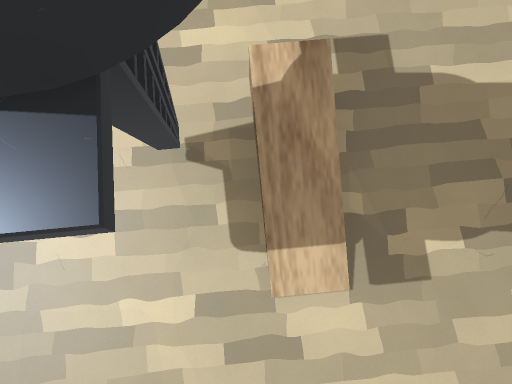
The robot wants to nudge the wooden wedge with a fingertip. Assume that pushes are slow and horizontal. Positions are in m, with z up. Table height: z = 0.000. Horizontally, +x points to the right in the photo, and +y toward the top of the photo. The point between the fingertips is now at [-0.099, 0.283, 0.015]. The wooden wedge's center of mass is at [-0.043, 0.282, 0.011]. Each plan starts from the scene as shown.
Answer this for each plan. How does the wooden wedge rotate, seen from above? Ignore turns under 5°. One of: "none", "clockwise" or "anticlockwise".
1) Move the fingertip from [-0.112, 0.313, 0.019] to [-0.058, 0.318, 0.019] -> clockwise
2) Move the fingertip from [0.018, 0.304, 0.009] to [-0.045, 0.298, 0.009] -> anticlockwise
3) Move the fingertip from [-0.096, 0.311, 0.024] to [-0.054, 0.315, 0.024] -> clockwise
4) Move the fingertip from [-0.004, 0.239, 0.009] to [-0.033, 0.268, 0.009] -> clockwise
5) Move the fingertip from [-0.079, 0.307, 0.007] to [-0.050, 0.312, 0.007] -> clockwise
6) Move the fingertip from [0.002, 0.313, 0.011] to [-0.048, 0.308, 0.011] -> anticlockwise
